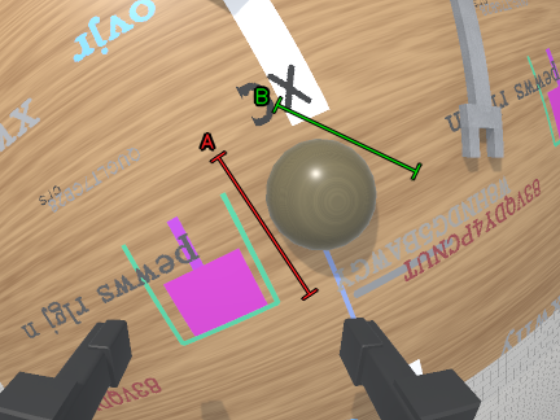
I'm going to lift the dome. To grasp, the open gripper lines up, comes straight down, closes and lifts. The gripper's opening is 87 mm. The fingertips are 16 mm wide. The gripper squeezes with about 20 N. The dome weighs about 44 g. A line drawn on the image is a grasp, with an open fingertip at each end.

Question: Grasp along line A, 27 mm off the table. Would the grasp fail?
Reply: Yes.
